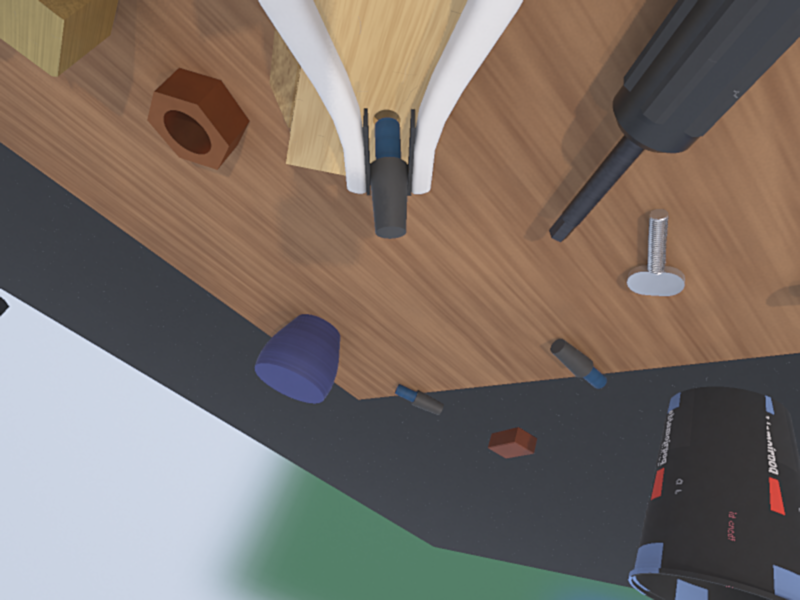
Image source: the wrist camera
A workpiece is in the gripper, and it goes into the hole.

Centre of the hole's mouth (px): [386, 120]
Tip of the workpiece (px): [387, 124]
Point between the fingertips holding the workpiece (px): [388, 187]
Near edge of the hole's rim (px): [386, 109]
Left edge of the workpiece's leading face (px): [374, 125]
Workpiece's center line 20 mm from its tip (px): [389, 185]
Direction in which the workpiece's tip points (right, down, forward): [-0.04, -0.96, 0.26]
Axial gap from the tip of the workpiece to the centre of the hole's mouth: 5.5 mm
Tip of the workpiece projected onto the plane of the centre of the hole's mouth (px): [387, 111]
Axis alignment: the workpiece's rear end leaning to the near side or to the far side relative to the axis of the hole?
Far side
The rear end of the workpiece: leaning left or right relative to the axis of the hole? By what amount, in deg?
2° right
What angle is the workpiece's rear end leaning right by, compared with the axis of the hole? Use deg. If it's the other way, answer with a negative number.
+2
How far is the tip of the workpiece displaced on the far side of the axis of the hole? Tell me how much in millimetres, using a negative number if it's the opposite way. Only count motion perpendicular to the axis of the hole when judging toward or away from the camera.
-3.4
